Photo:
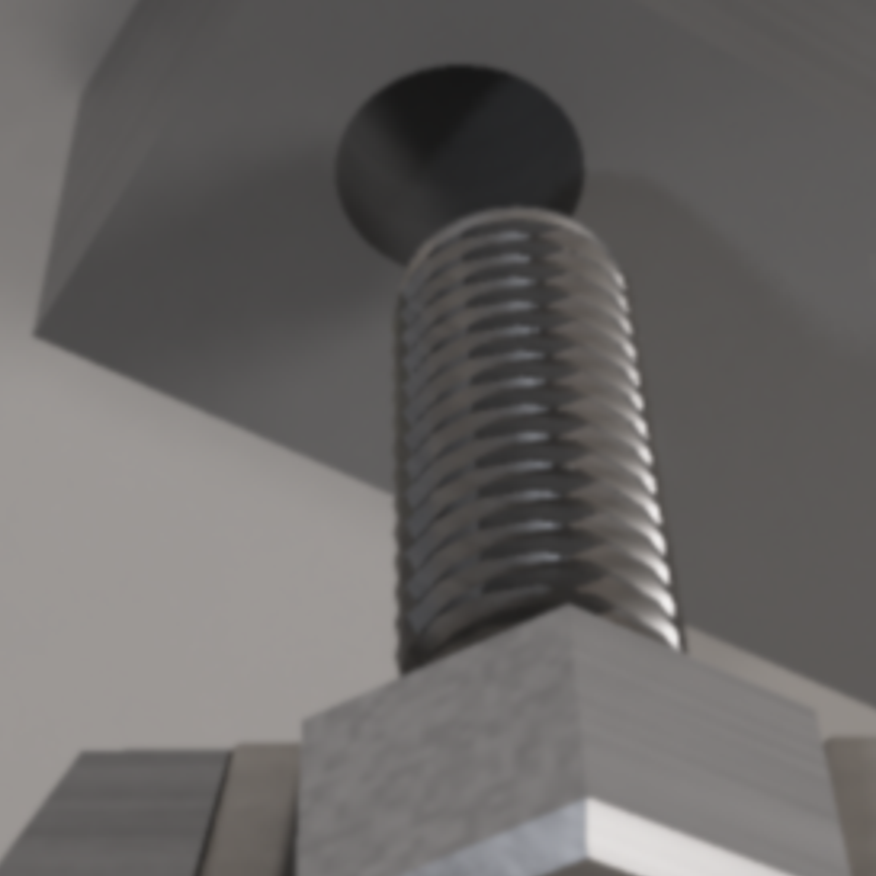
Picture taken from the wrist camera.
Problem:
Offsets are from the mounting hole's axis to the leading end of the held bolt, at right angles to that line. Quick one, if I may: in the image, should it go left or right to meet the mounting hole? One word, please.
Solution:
left
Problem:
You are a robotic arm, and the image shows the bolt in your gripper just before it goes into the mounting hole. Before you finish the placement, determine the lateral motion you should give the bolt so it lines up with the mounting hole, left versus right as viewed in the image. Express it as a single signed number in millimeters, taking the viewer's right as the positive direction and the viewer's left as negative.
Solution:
-2 mm
